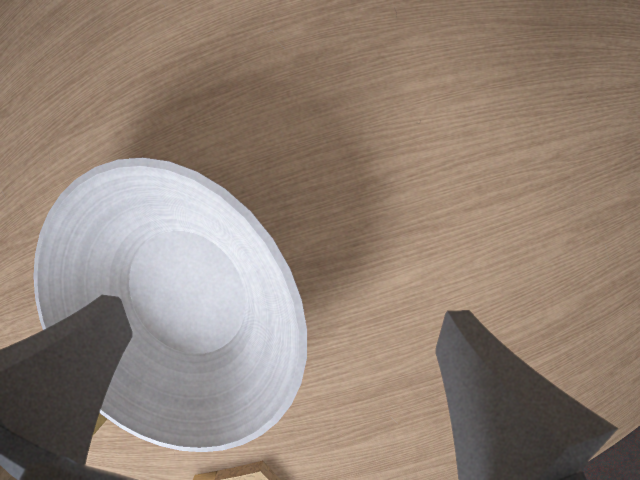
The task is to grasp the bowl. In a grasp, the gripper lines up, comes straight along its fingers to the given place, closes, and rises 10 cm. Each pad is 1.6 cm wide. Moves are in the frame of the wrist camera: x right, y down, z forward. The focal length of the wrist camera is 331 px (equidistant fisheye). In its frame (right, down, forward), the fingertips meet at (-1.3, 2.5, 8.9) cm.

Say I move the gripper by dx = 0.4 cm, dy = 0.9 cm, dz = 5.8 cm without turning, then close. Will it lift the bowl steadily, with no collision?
No.

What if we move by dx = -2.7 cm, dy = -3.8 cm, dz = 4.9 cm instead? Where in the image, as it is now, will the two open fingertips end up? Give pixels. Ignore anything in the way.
(133, 210) and (337, 211)

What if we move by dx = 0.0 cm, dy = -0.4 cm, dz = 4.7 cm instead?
(182, 284) and (402, 292)
